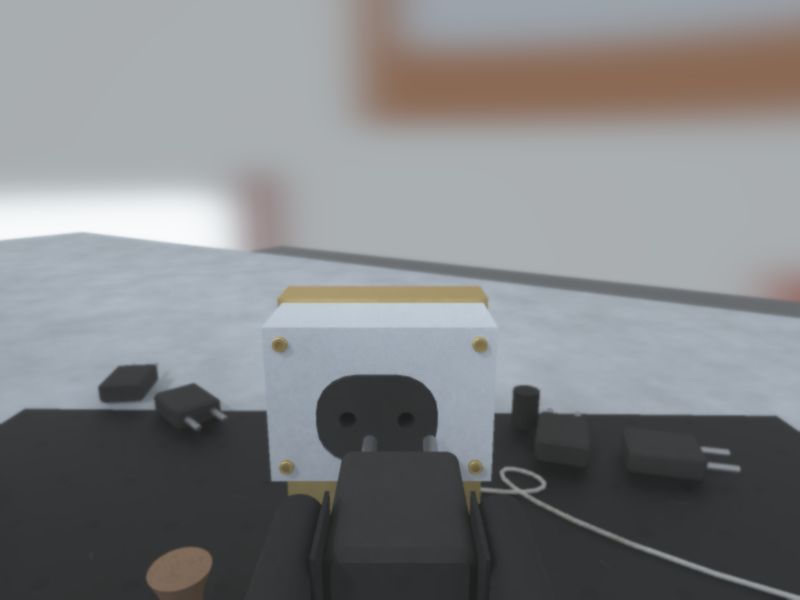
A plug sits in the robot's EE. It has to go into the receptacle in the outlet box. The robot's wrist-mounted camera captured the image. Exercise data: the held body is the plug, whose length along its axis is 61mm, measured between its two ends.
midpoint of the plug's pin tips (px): [400, 440]
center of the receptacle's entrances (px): [376, 420]
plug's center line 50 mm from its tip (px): [400, 549]
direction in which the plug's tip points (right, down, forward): [0.00, -0.25, 0.97]
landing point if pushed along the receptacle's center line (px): [400, 432]
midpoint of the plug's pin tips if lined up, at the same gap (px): [376, 428]
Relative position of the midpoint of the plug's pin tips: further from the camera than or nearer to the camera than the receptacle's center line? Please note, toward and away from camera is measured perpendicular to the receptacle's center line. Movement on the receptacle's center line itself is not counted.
further
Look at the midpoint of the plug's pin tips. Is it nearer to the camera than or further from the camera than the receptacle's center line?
further
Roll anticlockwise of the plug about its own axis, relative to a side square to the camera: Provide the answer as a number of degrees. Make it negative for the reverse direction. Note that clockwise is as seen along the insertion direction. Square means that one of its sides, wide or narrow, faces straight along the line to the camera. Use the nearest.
0.0
